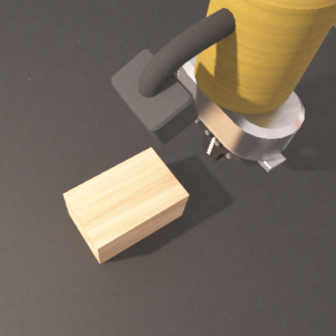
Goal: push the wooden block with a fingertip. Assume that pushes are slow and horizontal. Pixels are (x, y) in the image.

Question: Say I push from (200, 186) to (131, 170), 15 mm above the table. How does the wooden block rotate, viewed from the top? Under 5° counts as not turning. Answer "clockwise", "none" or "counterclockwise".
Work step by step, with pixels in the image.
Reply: In the image, it goes mostly left.
The center of mass is at (125, 205).
The push's line passes above the center of mass.
Pushing left, above the center of mass, turns it counterclockwise.
Answer: counterclockwise
